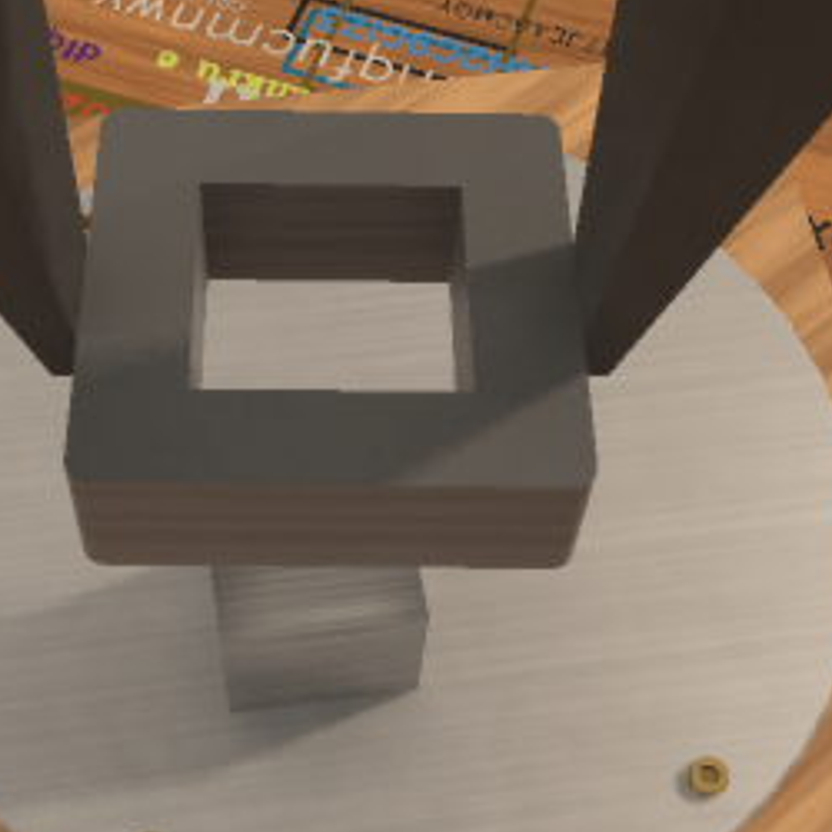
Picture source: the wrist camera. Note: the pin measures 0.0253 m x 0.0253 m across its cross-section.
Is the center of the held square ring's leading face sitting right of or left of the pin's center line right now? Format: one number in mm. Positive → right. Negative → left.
2

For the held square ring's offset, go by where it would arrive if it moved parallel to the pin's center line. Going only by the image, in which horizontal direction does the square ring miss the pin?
Rightward

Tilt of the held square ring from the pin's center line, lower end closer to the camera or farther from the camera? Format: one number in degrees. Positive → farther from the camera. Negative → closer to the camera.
-4

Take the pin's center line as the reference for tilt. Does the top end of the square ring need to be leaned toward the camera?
Yes

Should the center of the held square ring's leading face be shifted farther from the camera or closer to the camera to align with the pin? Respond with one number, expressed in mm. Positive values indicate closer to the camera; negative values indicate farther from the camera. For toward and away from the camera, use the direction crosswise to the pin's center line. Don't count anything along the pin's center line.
4

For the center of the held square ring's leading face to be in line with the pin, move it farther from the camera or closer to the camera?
closer

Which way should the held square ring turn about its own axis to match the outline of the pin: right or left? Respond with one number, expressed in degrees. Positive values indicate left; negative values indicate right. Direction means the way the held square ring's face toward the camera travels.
-8
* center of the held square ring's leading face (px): (328, 375)
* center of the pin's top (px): (310, 538)
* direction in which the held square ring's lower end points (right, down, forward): [-0.02, 0.49, 0.87]
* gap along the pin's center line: 28 mm
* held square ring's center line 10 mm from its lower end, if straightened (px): (329, 316)
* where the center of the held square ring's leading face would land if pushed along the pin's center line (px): (327, 509)
